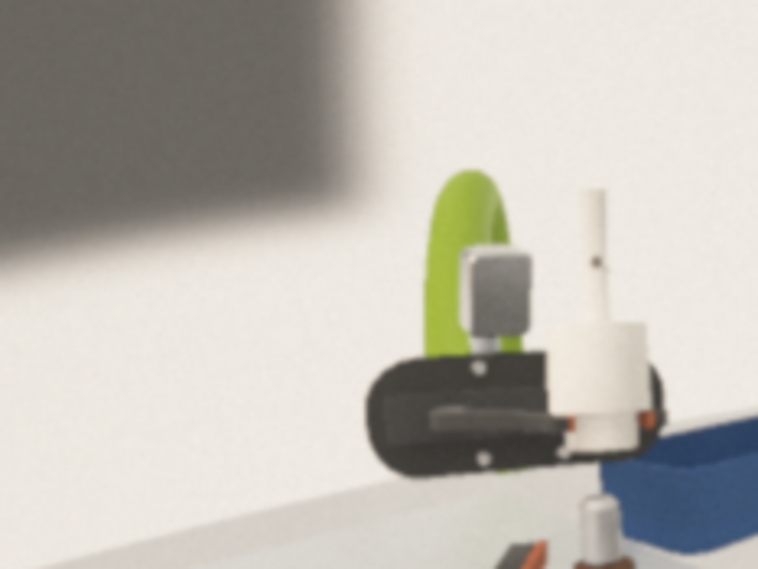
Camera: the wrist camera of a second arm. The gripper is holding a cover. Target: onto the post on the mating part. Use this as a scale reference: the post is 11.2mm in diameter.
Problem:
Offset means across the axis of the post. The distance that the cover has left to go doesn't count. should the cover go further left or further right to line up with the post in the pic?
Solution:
further left

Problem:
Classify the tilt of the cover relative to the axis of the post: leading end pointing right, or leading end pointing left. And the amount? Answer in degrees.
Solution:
Left, 2°

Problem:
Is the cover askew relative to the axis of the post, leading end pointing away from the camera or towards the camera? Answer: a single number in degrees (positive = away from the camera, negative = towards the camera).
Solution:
-6

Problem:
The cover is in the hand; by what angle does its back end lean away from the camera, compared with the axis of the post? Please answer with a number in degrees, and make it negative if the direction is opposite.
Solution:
+6

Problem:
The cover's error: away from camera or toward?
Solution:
Away from the camera.

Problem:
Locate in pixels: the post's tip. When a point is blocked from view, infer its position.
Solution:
(597, 497)

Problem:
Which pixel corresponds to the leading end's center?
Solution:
(601, 447)

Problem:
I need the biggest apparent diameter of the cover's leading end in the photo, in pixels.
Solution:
71 px

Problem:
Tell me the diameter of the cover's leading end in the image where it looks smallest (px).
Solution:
6 px

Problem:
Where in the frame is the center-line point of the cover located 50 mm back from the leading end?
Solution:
(595, 272)

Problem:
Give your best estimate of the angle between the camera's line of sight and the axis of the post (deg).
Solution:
75°

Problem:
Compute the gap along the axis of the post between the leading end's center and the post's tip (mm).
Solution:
11 mm

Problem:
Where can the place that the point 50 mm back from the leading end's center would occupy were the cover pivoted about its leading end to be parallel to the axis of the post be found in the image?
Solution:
(587, 271)

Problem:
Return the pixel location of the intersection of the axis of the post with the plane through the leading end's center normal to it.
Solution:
(593, 458)
